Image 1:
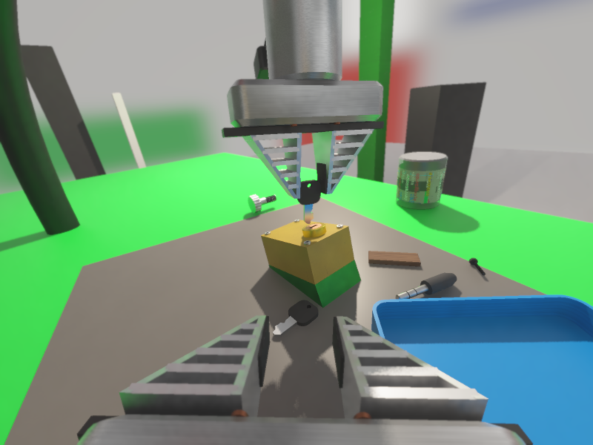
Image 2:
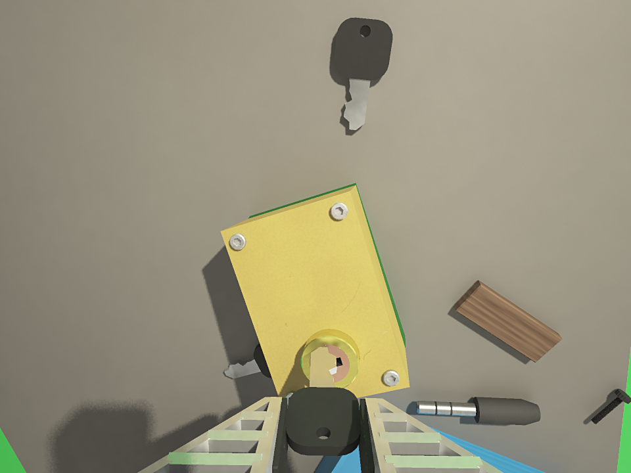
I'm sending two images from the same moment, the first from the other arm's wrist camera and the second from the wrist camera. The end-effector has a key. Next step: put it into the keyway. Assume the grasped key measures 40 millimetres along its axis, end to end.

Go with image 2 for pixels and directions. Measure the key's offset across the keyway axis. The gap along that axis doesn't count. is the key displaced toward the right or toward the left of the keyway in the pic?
toward the left
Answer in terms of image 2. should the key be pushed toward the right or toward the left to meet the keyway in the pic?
toward the right
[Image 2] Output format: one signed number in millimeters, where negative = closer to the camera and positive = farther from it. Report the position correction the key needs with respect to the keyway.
5.7
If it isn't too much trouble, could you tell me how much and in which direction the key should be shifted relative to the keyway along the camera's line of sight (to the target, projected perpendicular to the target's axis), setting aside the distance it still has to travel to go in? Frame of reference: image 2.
5.7 mm away from the camera
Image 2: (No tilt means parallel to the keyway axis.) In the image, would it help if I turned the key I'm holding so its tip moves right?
Yes
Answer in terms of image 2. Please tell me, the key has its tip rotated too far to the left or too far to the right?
Too far to the left.
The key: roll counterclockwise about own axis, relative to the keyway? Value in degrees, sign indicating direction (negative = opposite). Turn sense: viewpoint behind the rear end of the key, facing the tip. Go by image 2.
-19
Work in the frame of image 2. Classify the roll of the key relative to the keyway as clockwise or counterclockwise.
clockwise
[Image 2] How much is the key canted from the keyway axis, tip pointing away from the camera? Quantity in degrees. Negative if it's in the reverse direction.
-13
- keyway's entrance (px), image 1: (313, 226)
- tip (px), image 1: (308, 223)
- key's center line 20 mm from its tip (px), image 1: (308, 203)
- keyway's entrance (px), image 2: (329, 363)
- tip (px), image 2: (323, 350)
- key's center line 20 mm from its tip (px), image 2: (323, 392)
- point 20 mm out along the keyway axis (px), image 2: (321, 393)
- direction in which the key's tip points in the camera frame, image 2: [0.02, -0.43, 0.90]
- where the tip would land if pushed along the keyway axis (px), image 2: (324, 347)
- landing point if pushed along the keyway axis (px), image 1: (308, 225)
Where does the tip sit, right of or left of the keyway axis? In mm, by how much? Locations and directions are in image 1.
left, 3.8 mm
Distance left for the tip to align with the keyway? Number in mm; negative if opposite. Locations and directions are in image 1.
-3.8
